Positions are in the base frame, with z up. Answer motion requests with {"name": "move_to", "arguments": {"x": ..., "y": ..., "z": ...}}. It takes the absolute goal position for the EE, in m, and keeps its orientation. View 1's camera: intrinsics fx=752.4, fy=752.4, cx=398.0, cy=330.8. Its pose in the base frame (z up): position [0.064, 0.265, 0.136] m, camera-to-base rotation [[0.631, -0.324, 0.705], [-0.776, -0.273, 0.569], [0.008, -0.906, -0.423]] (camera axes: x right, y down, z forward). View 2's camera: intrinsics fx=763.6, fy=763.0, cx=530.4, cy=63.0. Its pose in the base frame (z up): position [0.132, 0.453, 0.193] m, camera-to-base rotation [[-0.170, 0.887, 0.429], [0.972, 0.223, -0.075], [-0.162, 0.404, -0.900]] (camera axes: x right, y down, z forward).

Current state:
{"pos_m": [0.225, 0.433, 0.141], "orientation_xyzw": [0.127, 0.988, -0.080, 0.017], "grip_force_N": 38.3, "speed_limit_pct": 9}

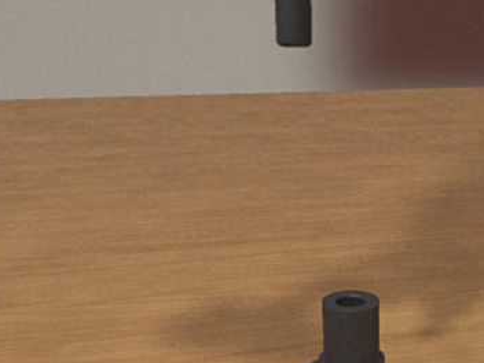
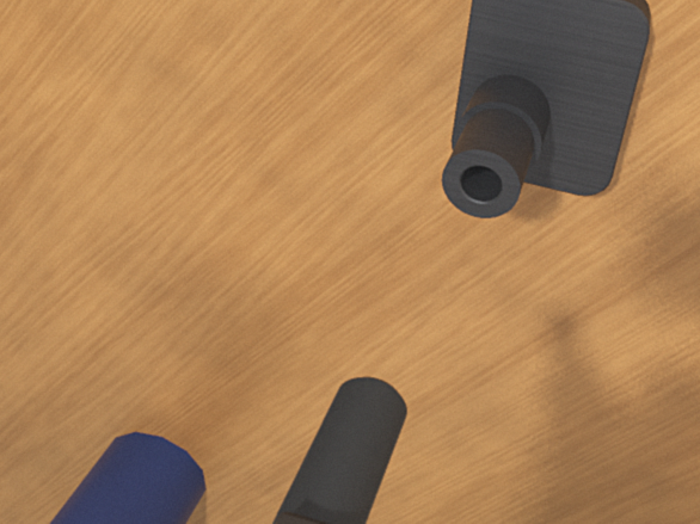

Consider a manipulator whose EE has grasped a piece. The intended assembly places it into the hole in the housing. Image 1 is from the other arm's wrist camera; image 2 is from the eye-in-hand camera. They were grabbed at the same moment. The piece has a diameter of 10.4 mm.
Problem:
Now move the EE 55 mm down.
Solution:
{"name": "move_to", "arguments": {"x": 0.225, "y": 0.433, "z": 0.086}}

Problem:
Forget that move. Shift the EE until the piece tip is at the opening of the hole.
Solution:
{"name": "move_to", "arguments": {"x": 0.246, "y": 0.432, "z": 0.055}}
